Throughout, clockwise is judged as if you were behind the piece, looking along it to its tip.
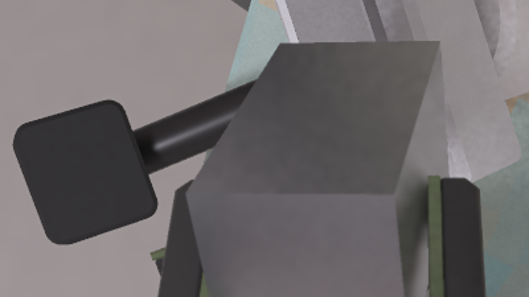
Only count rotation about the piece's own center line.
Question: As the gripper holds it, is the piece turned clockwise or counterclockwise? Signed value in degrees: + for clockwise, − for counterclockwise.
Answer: -4
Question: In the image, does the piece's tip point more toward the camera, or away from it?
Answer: away
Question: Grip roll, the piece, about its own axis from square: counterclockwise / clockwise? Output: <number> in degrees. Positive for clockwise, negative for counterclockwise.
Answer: -4
